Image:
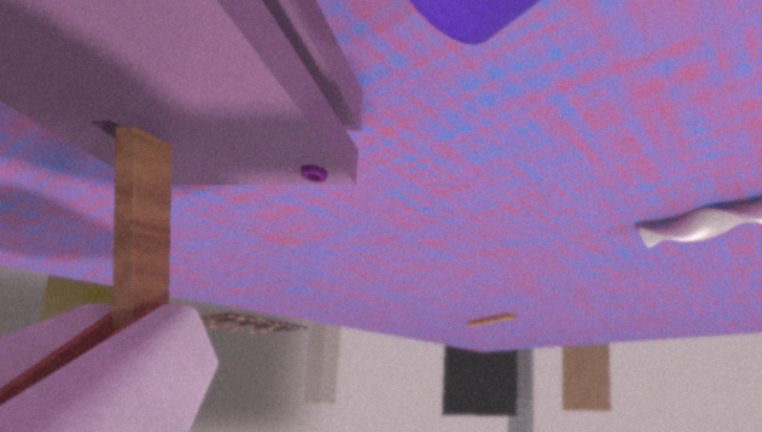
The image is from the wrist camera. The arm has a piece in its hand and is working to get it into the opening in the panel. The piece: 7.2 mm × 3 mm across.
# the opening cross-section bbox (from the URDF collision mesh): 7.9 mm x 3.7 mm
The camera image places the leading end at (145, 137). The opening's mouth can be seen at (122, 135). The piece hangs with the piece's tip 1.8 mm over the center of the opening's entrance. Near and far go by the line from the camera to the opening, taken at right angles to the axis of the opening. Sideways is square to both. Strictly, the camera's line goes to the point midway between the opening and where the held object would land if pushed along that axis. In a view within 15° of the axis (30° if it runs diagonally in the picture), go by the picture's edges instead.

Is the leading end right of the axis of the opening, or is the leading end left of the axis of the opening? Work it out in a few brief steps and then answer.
Leading end at (145, 137), opening at (122, 135)
Gap along the axis ≈ 1.8 mm
Pushed straight in, it lands at (147, 126)
Its miss has a component of 22.4 px right
Scale that way ≈ 8.64 px/mm
Offset = 22.4 / 8.64 = 2.6 mm
=> right

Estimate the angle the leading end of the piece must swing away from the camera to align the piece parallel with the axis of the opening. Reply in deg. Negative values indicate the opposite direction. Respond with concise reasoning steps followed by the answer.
If it were straight, the piece would be seen about 65° from end-on
It's seen about 73° from end-on
Its tail end leans 73 - 65 = 8° farther from the camera, so its leading end points closer to the camera
=> +8

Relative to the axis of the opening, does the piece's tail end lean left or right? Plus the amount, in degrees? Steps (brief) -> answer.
Leading end at (145, 137)
20 mm back along its center line: (142, 270)
If it were straight, that would be at (124, 265)
The difference has a component of 19.9 px right
At about 8.81 px/mm, that's 19.9 / 8.81 = 2.3 mm
Its tail end leans asin(2.3 / 20) = 7° that way, so its leading end points left
=> right, 7°

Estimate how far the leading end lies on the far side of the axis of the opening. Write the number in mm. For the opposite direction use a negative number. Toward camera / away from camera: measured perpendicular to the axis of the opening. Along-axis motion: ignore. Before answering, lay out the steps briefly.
Leading end at (145, 137), opening at (122, 135)
Gap along the axis ≈ 1.8 mm
Pushed straight in, it lands at (147, 126)
Its miss has a component of 16.2 px closer to the camera
Scale that way ≈ 2.79 px/mm
Offset = 16.2 / 2.79 = 5.8 mm
=> -5.8

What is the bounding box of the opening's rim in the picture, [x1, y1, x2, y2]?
[88, 120, 154, 149]

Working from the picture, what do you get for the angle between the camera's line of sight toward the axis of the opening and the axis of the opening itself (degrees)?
66°

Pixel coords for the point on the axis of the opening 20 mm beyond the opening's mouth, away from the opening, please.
(101, 258)
